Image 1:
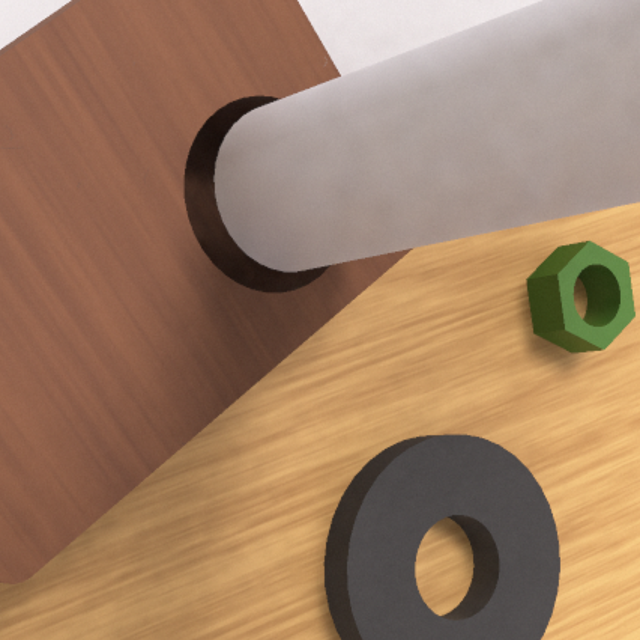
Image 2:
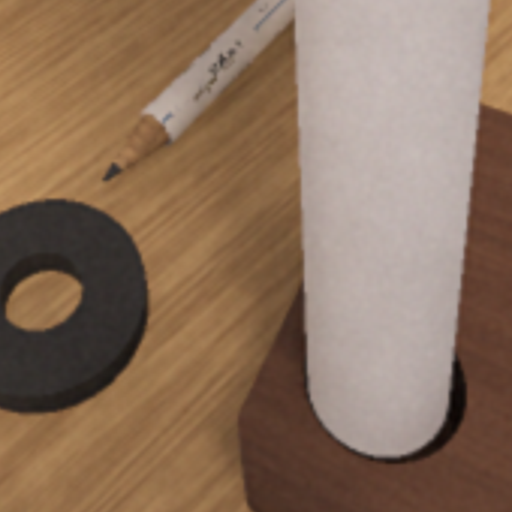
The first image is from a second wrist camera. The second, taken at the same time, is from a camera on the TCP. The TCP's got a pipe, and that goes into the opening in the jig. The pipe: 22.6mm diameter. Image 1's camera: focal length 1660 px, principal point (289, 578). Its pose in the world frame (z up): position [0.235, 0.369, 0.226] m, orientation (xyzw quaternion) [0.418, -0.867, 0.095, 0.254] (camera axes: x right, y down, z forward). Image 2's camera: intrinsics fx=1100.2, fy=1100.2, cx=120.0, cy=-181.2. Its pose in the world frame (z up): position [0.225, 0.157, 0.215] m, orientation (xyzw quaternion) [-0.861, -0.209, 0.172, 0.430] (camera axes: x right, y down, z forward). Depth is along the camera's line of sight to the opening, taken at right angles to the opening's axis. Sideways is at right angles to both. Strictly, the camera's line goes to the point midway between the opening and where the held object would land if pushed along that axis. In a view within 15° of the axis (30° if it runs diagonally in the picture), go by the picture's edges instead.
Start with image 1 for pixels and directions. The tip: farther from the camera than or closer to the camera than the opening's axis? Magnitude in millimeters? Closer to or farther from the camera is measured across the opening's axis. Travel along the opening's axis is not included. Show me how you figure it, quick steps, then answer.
Image 1: tip at (286, 188), opening at (269, 194)
Image 2: tip at (377, 385), opening at (384, 379)
Let g be the gap along the axis, d the offset away from image 1's camera, and s the offset downward in image 1
s ≈ -0.2 mm
In image 1 it looks 2.5 mm out along the axis: 0.53 g + 0.85 d = 2.5
In image 2 it looks -0.9 mm out along the axis: 0.47 g - 0.71 d + 0.52 s = -0.9
Solving: g = 1.4 mm, d = 2.1 mm
Final answer: 2.1 mm farther
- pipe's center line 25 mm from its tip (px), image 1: (390, 158)
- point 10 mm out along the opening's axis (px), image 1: (308, 183)
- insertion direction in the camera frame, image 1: [-0.52, -0.05, 0.85]
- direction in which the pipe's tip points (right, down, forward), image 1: [-0.52, -0.05, 0.85]
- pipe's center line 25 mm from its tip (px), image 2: (379, 299)
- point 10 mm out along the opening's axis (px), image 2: (385, 347)
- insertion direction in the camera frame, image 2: [0.12, 0.81, 0.57]
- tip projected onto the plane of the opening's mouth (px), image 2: (377, 389)
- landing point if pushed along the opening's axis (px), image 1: (281, 189)
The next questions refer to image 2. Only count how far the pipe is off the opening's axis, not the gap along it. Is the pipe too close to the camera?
Yes.
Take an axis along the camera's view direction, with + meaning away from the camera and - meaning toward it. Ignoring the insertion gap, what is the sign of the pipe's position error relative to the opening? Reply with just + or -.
-
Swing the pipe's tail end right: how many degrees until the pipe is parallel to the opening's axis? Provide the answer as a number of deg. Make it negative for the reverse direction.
0
